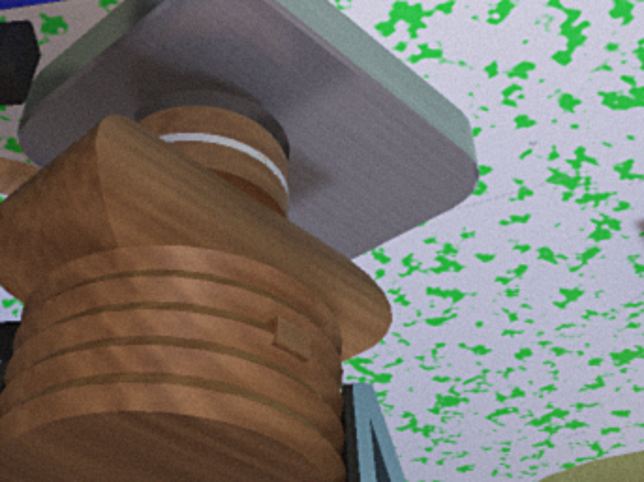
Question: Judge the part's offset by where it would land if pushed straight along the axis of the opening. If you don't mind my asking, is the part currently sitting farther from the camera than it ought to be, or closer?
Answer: closer
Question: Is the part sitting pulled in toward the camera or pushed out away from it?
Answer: Pulled in toward the camera, 5.9 mm.
